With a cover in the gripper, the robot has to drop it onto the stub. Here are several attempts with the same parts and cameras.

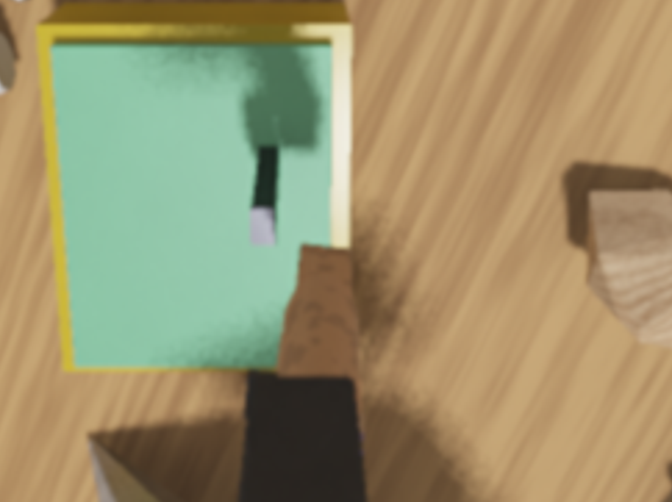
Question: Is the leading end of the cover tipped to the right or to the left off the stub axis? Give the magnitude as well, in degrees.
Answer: 3° right
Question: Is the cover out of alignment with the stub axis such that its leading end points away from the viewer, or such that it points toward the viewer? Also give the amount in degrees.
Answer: 5° away
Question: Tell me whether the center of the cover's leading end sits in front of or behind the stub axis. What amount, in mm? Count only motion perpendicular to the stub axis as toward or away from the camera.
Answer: 6.5 mm behind
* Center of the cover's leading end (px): (322, 275)
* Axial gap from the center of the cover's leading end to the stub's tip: 5.0 mm

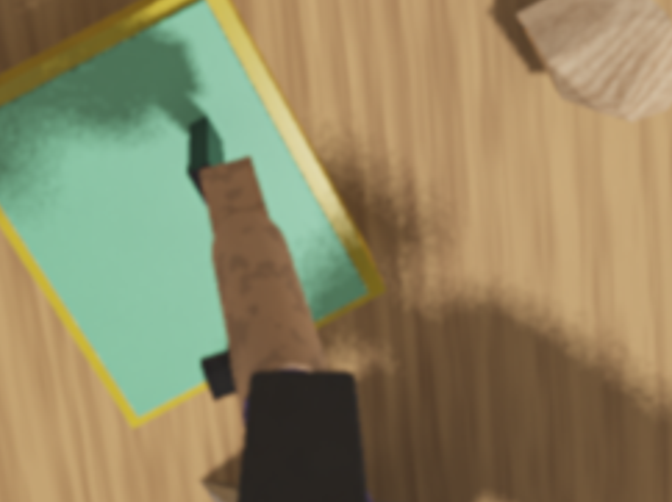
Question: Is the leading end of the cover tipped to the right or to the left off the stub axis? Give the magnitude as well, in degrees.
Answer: 6° left
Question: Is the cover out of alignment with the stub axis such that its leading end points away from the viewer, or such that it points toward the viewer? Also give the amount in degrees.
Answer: 14° toward
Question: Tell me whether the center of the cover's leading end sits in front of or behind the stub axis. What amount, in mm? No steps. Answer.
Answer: 1.9 mm in front
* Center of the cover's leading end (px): (233, 188)
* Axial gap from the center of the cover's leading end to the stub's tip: 7.8 mm

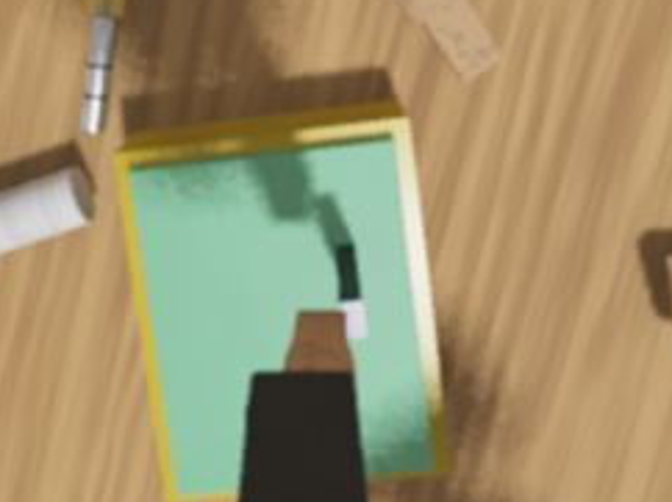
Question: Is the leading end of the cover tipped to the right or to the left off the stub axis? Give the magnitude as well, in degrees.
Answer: 1° right
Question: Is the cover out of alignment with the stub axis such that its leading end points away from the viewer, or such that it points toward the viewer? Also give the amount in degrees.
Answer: 9° away
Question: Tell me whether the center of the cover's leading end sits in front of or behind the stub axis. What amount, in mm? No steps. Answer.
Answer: 0.5 mm behind
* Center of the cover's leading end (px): (321, 341)
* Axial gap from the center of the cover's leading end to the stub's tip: 7.1 mm

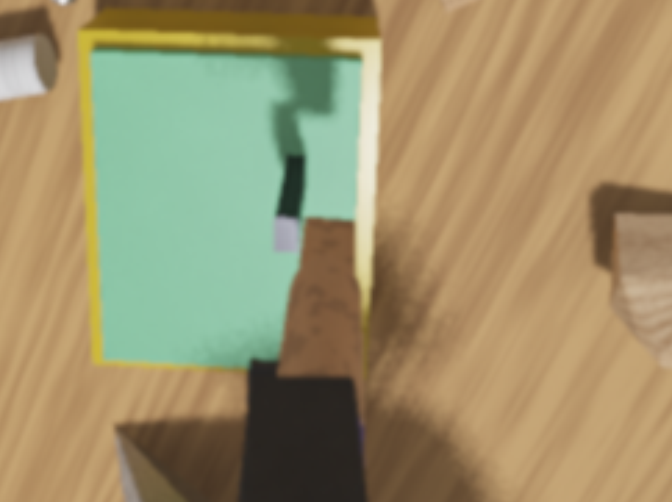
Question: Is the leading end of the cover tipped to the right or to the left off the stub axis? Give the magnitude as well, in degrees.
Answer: 0°
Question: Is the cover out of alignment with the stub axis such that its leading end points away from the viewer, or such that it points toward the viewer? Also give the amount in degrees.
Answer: 0°
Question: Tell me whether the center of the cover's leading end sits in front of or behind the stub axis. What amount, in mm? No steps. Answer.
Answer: 3.3 mm in front
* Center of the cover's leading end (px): (328, 246)
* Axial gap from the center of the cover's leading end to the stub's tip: 8.3 mm

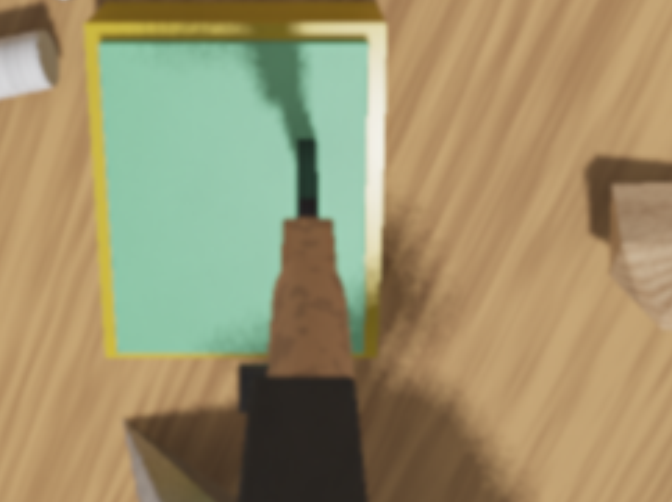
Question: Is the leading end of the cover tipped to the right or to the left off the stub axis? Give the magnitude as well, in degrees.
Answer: 0°
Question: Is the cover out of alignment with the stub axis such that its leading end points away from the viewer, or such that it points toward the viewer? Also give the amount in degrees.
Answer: 0°
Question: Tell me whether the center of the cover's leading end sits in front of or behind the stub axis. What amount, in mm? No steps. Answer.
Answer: 0.0 mm
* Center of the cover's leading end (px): (308, 247)
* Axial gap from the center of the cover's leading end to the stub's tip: 12.1 mm

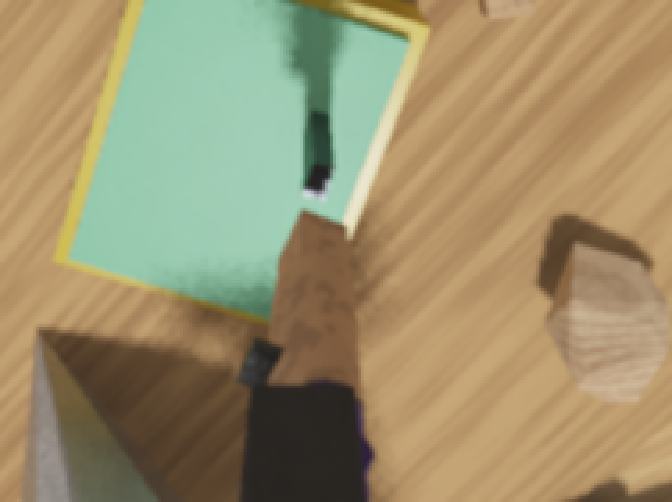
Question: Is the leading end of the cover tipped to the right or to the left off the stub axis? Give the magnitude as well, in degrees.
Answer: 1° right
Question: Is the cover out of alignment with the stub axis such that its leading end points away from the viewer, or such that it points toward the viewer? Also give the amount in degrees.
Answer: 0°
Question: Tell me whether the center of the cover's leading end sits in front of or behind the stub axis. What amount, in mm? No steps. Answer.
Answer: 4.0 mm behind
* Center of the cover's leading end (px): (312, 243)
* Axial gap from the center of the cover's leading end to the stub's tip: 17.1 mm

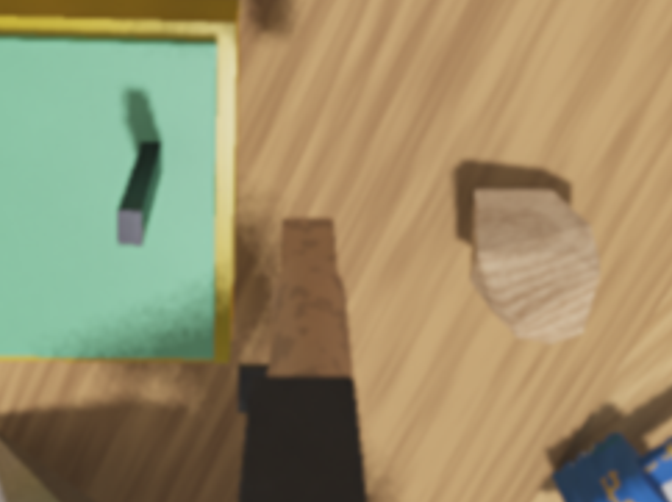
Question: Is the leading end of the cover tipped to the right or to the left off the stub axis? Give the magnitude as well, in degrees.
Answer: 2° right
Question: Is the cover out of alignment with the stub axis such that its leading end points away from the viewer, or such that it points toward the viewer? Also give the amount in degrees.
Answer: 2° away
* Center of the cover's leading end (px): (308, 247)
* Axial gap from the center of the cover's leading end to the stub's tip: 5.7 mm
